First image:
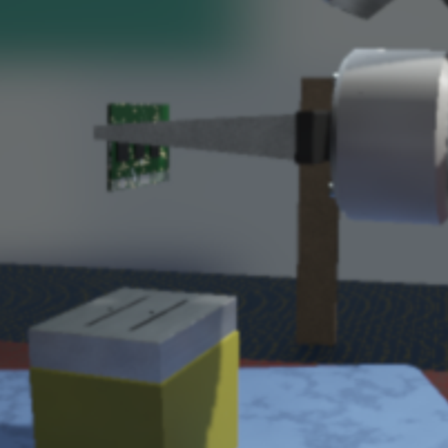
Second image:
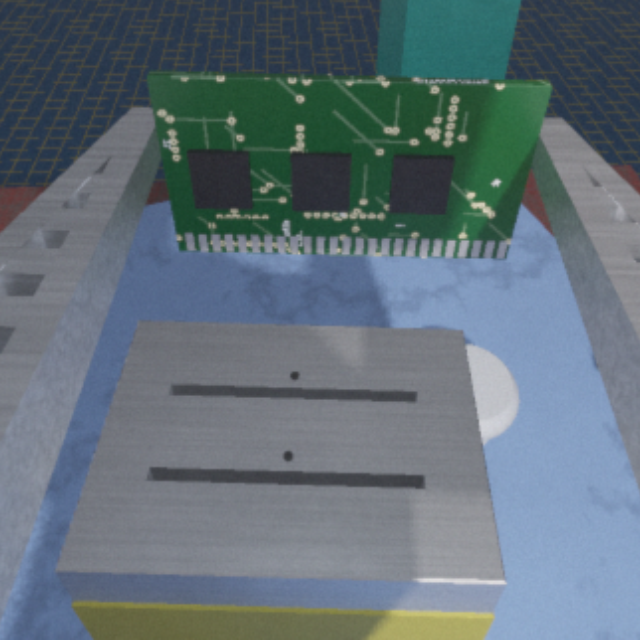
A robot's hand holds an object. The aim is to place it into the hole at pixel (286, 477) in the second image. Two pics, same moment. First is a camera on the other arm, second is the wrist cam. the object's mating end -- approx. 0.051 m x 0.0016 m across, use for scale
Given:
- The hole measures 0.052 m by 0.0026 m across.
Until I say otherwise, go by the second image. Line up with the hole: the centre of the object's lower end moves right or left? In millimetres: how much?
9.8 mm left
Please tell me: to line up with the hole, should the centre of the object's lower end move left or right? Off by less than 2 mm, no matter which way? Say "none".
left
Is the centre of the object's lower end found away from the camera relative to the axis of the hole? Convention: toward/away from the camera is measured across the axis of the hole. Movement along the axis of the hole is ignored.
yes
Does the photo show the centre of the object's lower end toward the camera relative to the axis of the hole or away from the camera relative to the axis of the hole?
away
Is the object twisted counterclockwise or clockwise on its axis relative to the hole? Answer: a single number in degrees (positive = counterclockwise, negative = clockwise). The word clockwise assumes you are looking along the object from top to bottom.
0
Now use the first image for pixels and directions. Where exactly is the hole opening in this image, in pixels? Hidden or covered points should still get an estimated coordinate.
(161, 313)
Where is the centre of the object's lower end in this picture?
(140, 185)
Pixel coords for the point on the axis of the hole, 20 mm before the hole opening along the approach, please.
(160, 261)
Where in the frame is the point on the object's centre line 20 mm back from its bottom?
(140, 132)
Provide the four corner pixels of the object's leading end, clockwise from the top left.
(108, 191), (164, 180), (168, 180), (111, 191)
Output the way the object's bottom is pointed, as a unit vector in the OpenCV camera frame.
[-0.03, 0.98, 0.20]
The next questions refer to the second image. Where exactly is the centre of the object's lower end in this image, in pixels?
(342, 252)
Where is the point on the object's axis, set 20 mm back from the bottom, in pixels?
(347, 149)
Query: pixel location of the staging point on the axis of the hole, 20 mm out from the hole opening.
(283, 419)
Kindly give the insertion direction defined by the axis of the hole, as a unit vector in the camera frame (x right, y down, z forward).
[-0.02, 0.79, 0.62]
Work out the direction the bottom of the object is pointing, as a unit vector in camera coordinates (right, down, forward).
[-0.02, 0.79, 0.62]
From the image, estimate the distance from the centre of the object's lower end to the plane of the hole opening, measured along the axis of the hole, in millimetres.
47.1
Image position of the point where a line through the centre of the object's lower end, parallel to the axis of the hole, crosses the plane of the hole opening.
(336, 416)
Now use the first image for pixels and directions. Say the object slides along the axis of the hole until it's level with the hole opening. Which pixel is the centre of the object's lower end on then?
(141, 306)
